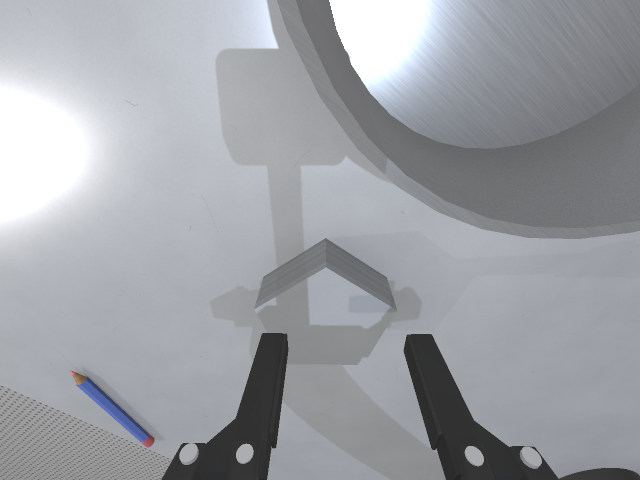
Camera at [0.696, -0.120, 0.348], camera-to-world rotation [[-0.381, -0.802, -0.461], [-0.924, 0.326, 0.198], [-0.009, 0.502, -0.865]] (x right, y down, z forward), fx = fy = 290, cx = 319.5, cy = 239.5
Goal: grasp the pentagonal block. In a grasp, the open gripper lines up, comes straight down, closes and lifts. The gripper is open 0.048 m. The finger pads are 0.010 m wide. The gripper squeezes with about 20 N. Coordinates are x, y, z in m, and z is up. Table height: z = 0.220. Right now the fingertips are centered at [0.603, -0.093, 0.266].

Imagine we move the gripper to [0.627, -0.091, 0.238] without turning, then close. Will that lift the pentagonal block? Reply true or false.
false
